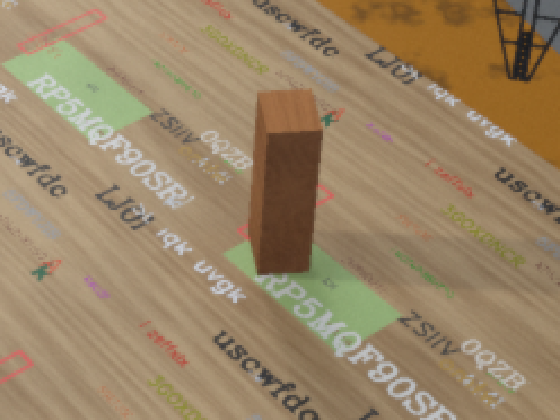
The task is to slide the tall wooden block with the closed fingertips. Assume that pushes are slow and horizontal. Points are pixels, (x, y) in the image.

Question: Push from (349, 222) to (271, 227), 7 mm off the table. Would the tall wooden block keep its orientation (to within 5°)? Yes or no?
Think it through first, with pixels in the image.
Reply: In the image, it goes mostly left.
The center of mass is at (283, 183). Projected to the push's height, it's at (279, 240).
The push's line passes above the center of mass.
Pushing left, above the center of mass, turns it counterclockwise.
Answer: No
